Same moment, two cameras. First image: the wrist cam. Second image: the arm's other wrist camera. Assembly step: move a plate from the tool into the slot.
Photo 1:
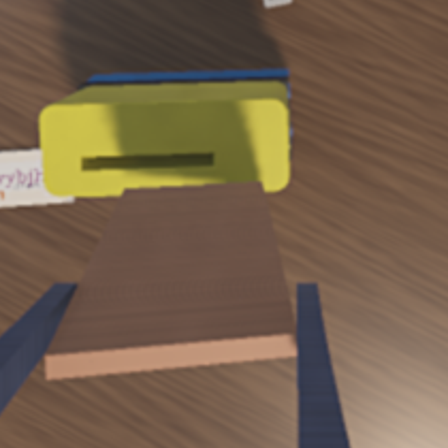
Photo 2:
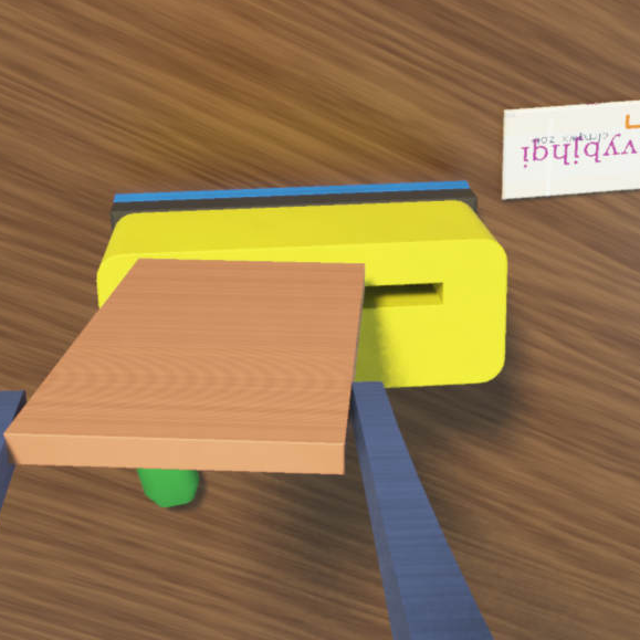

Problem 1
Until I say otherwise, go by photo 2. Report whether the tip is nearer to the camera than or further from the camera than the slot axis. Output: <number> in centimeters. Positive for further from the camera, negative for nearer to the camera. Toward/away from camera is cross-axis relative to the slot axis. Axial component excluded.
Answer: -1.2

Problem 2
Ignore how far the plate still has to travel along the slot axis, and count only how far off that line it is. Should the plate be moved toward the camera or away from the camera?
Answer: away from the camera

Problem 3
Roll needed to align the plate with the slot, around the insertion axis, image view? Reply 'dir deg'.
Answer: ccw 2

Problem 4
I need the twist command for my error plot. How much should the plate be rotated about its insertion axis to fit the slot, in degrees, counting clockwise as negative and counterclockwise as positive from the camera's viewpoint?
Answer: 2°

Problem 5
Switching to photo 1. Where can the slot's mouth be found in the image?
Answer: (147, 162)

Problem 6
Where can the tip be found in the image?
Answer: (194, 190)

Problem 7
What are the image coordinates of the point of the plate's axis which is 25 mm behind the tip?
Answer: (191, 216)

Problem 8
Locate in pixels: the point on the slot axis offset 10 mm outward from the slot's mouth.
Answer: (140, 170)

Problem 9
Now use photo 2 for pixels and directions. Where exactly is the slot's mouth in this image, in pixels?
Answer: (334, 299)

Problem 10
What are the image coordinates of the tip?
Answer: (251, 271)

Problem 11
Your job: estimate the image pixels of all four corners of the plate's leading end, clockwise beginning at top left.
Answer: (138, 257), (365, 263), (364, 284), (139, 279)

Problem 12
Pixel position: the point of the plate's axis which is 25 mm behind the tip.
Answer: (237, 304)

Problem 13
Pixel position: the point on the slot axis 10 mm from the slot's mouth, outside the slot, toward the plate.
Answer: (337, 312)

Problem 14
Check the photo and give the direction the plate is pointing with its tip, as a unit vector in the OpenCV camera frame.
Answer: [0.05, -0.32, 0.95]

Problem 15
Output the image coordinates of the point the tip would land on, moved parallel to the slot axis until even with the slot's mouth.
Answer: (251, 263)

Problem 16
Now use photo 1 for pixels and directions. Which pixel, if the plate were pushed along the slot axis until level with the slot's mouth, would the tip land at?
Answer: (197, 185)
